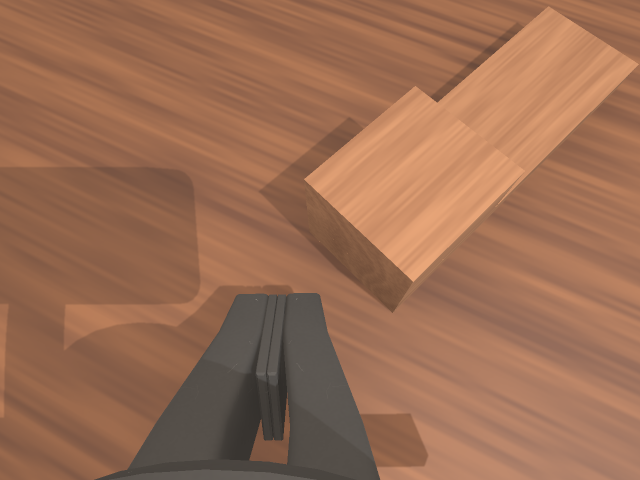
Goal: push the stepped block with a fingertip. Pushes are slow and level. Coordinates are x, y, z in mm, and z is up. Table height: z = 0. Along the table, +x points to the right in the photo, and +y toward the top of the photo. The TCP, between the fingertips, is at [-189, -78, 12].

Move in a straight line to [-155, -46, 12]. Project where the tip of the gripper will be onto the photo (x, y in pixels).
[387, 227]

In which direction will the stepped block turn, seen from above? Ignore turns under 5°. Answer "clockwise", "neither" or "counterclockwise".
neither
